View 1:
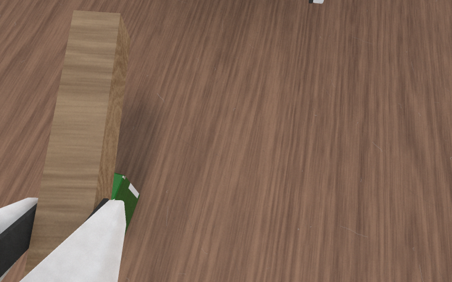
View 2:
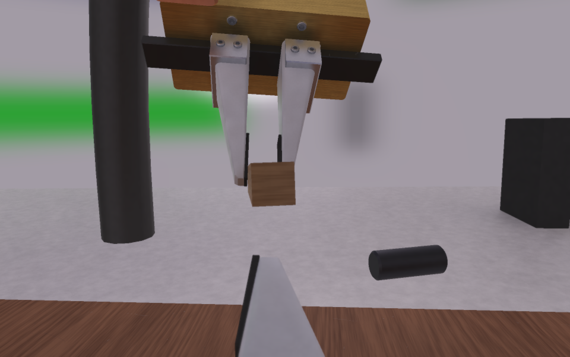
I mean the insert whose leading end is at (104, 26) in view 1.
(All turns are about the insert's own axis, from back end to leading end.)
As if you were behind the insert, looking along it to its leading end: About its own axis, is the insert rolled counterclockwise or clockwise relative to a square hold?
Clockwise
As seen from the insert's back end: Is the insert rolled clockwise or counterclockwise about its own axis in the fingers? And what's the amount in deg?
4° clockwise
